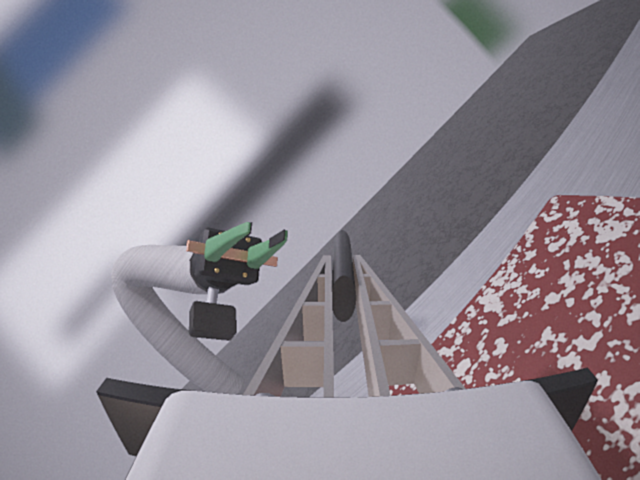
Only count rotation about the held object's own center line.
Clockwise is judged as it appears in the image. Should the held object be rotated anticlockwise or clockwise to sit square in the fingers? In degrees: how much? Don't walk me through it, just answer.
0°
